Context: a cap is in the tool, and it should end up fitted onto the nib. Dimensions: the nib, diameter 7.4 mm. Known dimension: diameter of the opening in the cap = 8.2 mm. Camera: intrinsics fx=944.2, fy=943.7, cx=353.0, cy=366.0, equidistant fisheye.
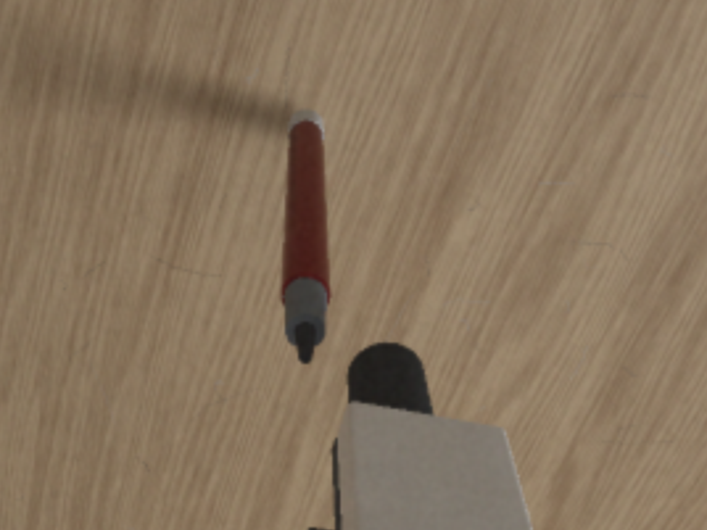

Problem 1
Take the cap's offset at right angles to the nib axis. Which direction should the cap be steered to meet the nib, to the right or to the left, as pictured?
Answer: It should be steered to the left.

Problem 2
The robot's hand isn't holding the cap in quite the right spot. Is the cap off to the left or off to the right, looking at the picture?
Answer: It's off to the right.

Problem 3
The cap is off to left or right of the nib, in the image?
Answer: Right

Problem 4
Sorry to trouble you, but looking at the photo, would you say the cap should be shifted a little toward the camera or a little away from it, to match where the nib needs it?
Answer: toward

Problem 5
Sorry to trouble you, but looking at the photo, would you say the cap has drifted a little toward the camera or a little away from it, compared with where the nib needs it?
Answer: away

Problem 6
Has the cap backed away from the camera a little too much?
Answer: Yes
